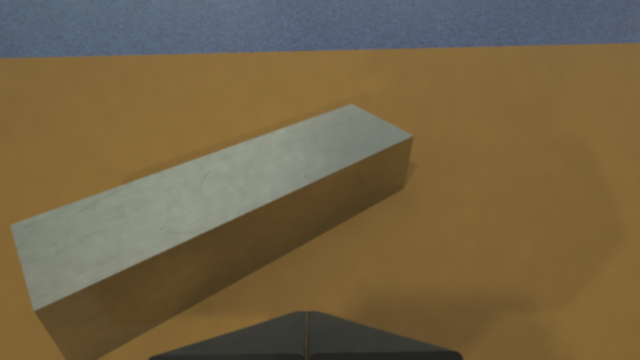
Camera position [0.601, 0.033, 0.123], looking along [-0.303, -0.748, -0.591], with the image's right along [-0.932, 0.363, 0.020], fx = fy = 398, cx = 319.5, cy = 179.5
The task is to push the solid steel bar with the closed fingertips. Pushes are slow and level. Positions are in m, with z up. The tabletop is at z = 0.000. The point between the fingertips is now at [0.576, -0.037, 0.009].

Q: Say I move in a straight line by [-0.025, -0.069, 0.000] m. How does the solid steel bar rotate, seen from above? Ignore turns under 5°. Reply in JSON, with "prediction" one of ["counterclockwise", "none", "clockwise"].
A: {"prediction": "counterclockwise"}

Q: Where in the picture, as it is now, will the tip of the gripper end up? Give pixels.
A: [306, 189]

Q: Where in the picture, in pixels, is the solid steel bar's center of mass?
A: [249, 202]
